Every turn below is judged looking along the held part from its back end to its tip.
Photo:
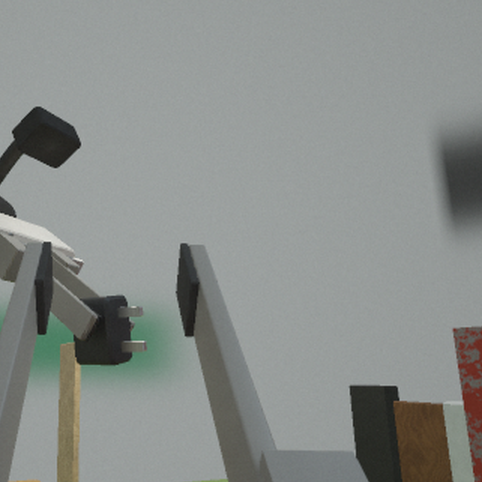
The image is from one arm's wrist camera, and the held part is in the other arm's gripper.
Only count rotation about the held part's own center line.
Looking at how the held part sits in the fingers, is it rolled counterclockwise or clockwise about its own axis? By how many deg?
Clockwise, 13.3 degrees
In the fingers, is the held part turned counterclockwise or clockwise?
Clockwise
